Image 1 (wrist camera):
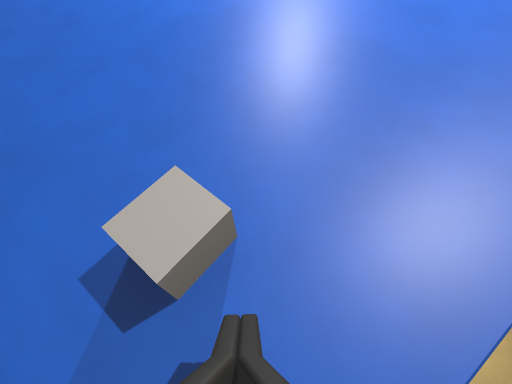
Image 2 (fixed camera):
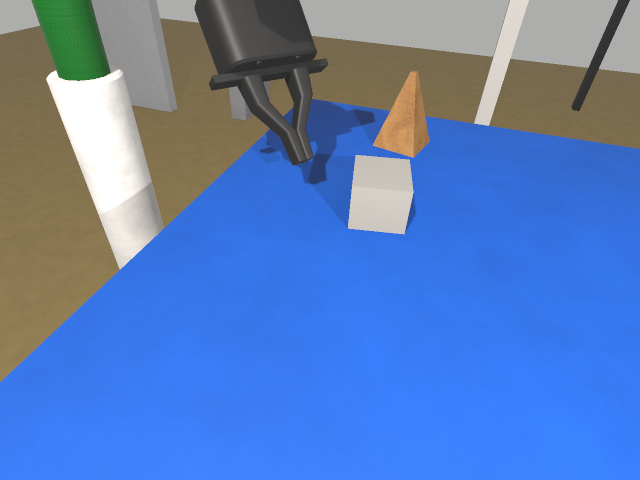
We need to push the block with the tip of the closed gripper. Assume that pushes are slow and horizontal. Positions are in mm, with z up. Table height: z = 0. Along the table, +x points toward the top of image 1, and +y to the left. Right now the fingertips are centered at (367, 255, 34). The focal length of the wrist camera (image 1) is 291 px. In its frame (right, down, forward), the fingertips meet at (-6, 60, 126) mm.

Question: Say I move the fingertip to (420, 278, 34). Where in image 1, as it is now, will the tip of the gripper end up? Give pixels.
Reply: (200, 219)

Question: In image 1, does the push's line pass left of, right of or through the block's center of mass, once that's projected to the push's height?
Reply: Right of it

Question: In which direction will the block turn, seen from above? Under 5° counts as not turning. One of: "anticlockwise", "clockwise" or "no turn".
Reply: anticlockwise
